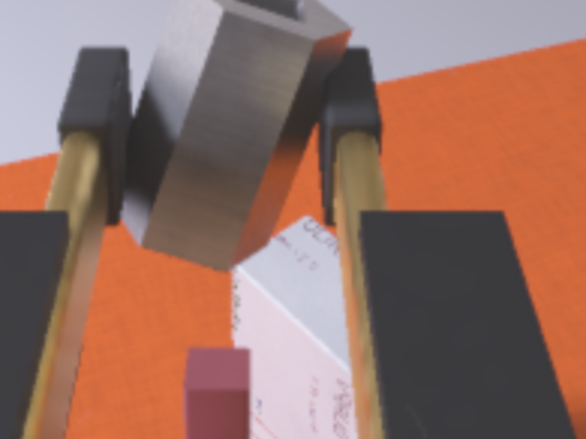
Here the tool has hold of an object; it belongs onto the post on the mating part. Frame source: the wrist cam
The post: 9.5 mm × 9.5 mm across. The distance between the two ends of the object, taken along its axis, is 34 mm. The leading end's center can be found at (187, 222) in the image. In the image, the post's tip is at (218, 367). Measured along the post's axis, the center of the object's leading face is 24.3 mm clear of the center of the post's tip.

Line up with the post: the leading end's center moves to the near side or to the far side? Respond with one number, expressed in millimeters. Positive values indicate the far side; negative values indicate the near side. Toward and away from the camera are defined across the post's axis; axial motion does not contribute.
0.7
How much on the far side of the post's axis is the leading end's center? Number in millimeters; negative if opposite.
-0.7
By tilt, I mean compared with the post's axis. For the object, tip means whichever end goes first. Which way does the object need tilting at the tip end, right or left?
Right
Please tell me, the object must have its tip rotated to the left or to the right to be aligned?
To the right.
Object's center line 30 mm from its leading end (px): (258, 28)
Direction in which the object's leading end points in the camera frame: [-0.33, 0.91, 0.25]
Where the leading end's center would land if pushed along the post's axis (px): (189, 372)
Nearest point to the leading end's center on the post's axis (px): (216, 218)
